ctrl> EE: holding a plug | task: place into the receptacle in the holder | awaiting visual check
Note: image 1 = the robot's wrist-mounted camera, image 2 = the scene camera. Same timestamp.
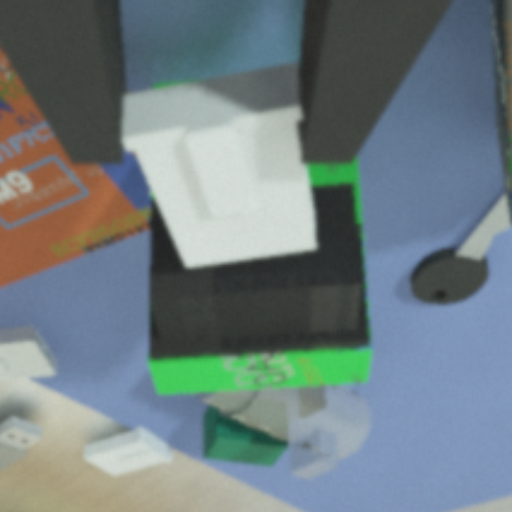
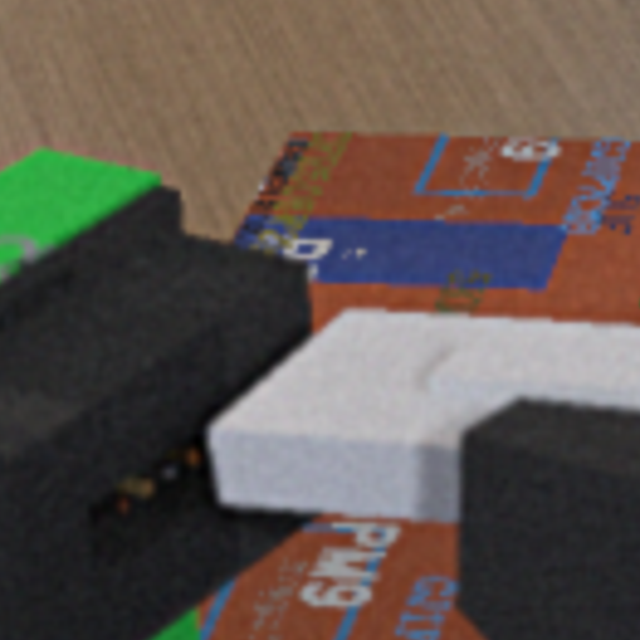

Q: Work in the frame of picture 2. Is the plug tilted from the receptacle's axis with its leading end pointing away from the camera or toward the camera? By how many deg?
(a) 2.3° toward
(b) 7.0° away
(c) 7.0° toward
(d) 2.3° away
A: a
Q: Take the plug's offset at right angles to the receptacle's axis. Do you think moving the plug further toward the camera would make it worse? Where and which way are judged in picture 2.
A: Yes
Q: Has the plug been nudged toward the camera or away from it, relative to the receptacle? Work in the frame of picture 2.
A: Toward it
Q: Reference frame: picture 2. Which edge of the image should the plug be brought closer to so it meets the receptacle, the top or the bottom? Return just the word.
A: bottom
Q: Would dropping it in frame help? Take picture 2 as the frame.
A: Yes
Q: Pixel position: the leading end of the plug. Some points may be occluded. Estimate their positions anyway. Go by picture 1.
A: (249, 243)
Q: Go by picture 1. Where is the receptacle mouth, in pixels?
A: (252, 239)
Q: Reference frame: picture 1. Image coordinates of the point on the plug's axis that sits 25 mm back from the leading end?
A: (211, 110)
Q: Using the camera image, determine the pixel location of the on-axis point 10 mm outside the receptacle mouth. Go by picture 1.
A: (248, 190)
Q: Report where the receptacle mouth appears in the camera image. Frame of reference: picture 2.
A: (178, 485)
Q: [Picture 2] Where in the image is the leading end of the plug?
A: (282, 403)
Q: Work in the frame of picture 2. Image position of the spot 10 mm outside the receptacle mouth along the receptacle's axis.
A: (307, 520)
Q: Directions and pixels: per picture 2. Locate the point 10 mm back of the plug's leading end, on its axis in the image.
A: (424, 413)
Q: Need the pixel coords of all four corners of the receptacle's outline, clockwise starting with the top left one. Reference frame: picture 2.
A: (86, 507), (258, 388), (264, 465), (94, 587)
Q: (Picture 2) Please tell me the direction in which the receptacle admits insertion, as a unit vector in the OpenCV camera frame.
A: [-0.82, -0.18, 0.54]
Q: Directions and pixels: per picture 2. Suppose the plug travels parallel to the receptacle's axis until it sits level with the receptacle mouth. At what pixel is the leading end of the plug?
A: (169, 375)
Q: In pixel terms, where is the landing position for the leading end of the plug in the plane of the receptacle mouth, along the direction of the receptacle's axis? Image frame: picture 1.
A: (253, 283)
